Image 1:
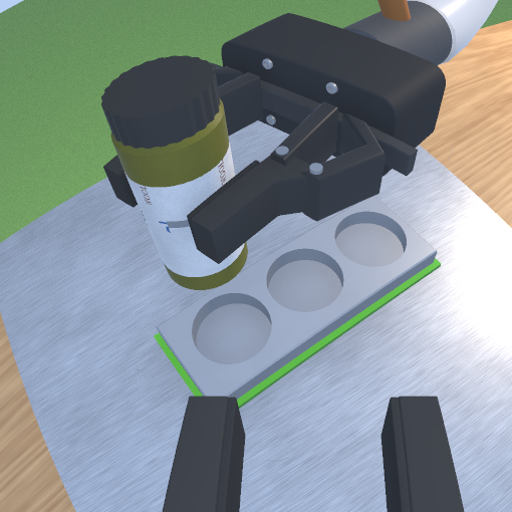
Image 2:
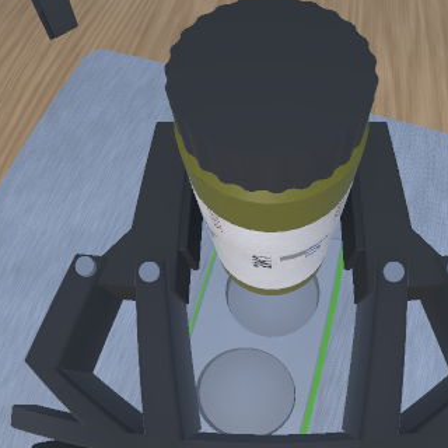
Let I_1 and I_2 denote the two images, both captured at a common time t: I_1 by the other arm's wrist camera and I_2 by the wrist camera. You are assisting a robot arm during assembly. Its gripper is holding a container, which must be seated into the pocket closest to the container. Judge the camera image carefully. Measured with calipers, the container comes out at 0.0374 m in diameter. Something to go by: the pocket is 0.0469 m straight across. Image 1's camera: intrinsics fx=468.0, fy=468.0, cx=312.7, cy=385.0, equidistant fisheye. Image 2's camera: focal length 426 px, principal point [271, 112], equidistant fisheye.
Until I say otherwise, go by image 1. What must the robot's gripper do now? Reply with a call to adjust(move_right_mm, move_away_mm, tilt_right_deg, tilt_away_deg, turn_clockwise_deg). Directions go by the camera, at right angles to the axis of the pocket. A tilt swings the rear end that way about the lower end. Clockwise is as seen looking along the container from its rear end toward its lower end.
adjust(1.4, 1.5, 0, 0, 0)
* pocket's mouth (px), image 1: [231, 327]
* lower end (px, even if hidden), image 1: [207, 257]
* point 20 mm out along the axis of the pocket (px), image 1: [225, 309]
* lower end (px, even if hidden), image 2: [271, 244]
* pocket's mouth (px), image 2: [272, 291]
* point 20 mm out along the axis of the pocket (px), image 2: [272, 282]
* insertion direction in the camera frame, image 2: [0.00, 0.59, 0.81]
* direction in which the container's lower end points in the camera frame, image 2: [0.00, 0.59, 0.81]
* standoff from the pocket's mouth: 69.5 mm
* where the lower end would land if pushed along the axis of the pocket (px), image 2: [271, 287]
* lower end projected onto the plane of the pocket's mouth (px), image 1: [229, 330]
